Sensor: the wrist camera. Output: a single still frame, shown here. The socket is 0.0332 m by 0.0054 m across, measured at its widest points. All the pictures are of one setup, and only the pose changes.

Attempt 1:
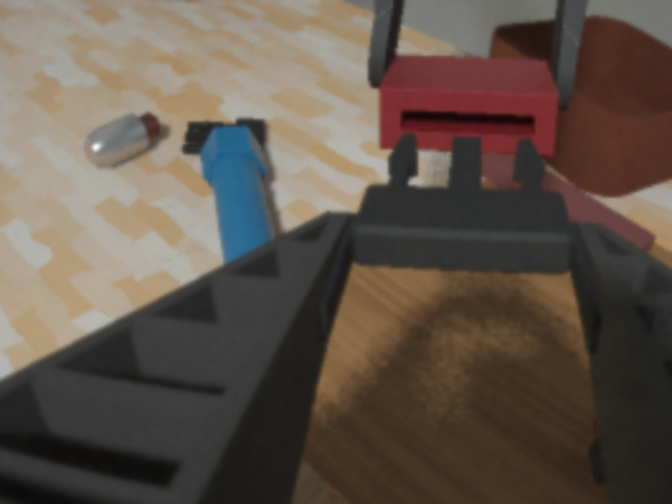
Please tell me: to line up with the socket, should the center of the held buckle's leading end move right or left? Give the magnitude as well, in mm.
0.0 mm
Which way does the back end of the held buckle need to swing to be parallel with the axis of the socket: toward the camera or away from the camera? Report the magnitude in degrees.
0.0°
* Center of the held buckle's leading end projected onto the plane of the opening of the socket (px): (467, 122)
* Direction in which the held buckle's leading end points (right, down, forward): [0.02, -0.35, 0.94]

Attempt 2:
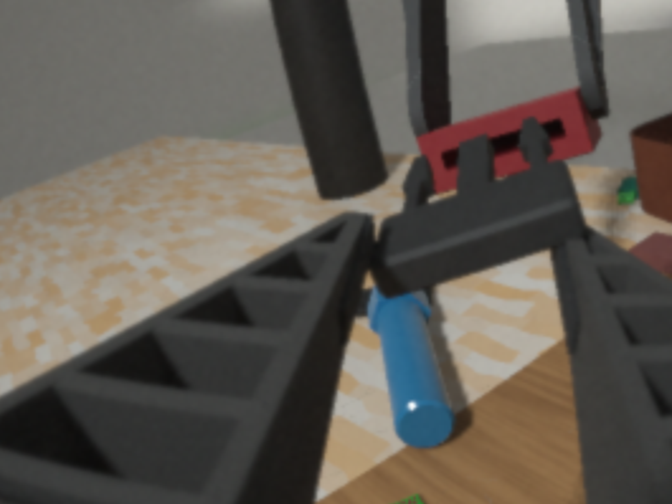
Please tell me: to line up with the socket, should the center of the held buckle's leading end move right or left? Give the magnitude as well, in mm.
Right, 1.3 mm
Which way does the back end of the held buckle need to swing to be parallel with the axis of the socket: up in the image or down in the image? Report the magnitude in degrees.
Up, 13.0°
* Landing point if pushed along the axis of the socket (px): (497, 134)
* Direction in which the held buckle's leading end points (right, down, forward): [0.02, -0.35, 0.94]

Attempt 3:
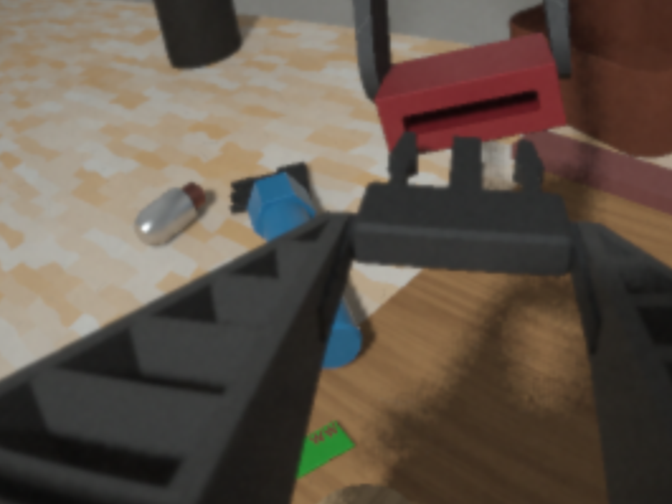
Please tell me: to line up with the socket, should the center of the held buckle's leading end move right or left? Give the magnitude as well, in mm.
Right, 0.7 mm
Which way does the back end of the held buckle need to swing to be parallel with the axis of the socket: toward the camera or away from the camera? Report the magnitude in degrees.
0.0°
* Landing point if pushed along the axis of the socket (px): (467, 128)
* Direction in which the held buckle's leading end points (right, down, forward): [0.02, -0.35, 0.94]

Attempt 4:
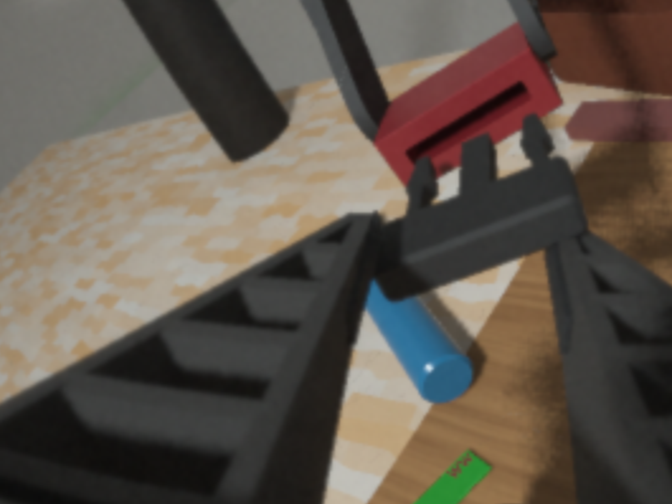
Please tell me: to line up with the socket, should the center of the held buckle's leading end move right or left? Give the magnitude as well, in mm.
Left, 2.8 mm
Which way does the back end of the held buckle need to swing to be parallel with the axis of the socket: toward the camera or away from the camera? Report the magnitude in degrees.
Toward, 0.2°
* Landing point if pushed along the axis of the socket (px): (479, 131)
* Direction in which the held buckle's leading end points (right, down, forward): [0.02, -0.36, 0.93]

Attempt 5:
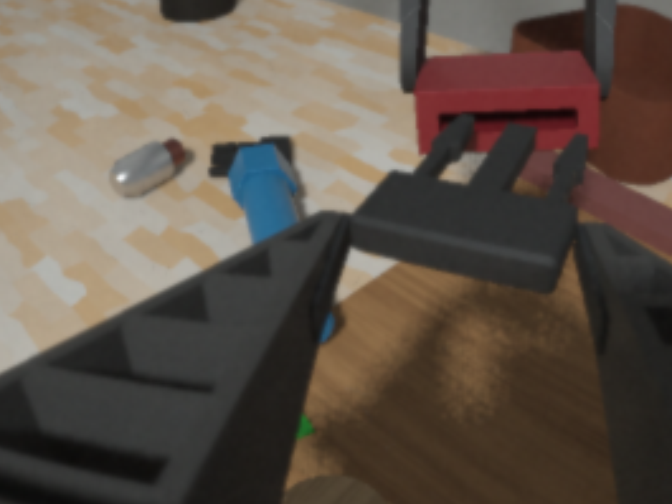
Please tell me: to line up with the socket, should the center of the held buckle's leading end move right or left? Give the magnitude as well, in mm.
Left, 2.9 mm
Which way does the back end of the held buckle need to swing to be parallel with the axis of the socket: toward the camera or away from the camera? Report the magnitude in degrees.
Toward, 2.7°
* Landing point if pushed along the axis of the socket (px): (519, 116)
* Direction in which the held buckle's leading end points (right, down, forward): [0.33, -0.42, 0.85]
